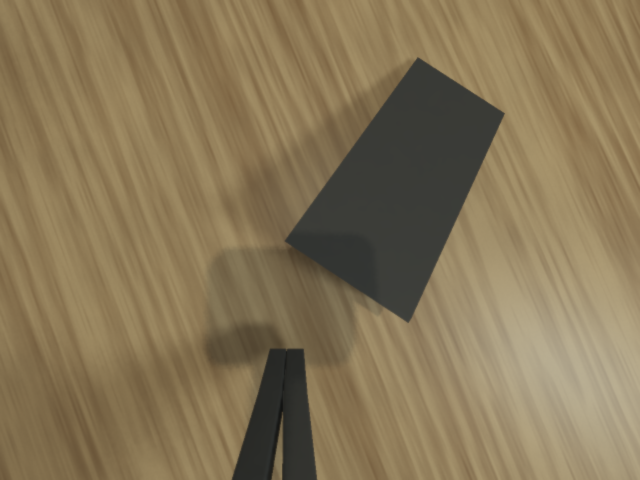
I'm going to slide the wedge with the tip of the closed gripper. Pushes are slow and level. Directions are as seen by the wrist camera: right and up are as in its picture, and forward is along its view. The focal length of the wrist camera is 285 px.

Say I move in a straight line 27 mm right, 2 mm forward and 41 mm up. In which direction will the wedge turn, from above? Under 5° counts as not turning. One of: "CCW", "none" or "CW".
none

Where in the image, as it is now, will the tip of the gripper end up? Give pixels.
(349, 261)

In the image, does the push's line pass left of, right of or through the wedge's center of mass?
Through it

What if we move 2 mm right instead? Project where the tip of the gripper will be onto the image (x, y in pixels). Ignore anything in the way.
(291, 355)

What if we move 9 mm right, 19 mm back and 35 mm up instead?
(304, 283)

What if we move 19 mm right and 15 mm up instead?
(331, 321)
